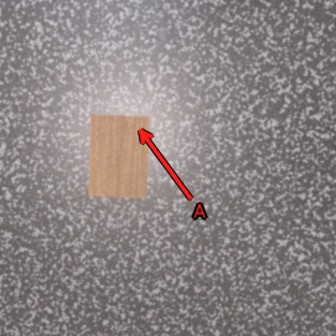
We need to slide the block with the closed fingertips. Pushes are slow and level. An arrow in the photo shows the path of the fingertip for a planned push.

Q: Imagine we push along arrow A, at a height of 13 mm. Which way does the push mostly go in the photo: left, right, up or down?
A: up

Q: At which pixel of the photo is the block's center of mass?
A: [119, 155]

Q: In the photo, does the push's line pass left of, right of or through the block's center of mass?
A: Right of it

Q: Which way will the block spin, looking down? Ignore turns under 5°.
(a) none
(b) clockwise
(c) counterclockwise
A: c
